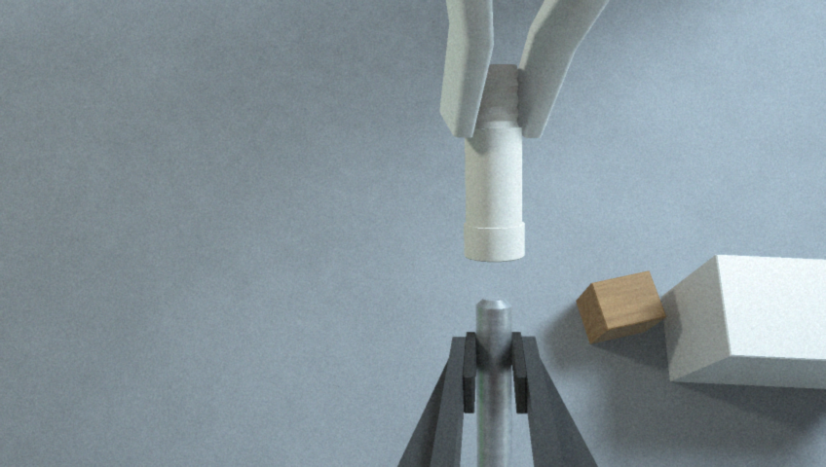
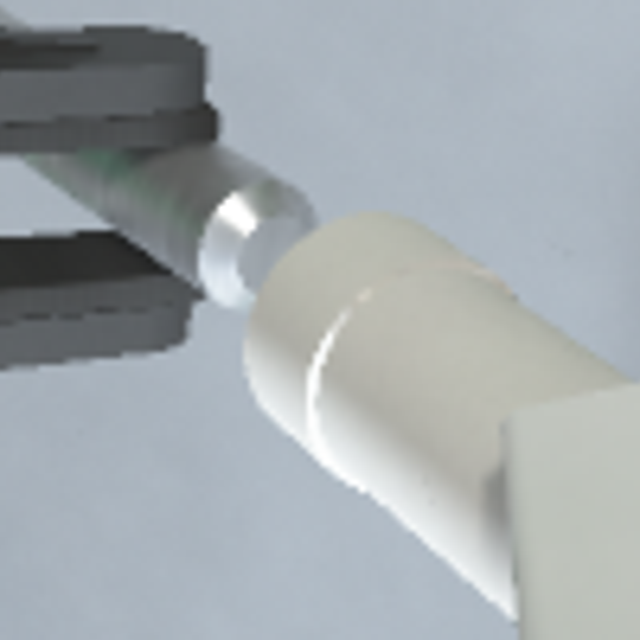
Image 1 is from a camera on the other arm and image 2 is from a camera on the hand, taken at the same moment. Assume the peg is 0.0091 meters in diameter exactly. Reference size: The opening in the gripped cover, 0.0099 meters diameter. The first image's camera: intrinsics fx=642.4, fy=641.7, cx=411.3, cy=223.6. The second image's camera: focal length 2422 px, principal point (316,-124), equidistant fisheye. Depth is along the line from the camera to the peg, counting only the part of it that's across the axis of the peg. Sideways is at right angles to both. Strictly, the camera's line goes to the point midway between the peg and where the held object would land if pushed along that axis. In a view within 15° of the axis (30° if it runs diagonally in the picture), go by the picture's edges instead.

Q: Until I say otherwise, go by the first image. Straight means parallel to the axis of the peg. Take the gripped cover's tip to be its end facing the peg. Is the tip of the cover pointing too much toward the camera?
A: No
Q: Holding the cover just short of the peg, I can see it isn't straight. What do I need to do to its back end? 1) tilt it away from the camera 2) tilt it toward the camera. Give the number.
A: 1
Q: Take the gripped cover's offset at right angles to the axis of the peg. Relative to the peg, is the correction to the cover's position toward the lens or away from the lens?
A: Away from the lens
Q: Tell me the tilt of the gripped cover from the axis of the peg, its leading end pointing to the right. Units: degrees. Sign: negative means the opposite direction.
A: 0
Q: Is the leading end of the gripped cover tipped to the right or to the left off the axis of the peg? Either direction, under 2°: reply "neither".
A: neither
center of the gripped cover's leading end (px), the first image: (494,255)
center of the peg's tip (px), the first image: (493,298)
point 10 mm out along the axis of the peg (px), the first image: (493,259)
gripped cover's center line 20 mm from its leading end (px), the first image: (493,176)
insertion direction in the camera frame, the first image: [0.01, 1.00, 0.06]
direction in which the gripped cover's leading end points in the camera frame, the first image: [0.03, 0.99, 0.16]
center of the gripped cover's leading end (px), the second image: (352,324)
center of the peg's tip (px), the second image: (273,255)
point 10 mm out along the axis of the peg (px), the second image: (361,311)
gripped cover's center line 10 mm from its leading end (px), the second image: (435,390)
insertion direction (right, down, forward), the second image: [-0.55, -0.23, 0.80]
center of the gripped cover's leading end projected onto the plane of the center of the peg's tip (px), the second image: (254,260)
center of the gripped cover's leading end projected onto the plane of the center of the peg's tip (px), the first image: (494,299)
